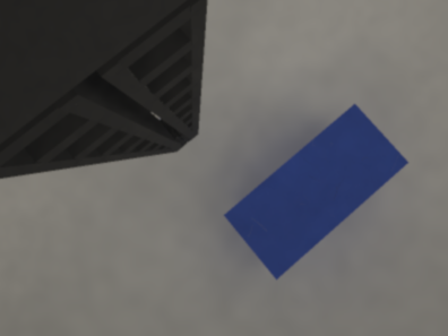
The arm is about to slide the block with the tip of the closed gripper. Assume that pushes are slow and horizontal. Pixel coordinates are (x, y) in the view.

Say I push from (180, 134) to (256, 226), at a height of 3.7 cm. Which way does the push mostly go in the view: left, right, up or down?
down

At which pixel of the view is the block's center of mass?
(310, 190)

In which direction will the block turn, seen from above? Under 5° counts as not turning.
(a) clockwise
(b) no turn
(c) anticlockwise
c
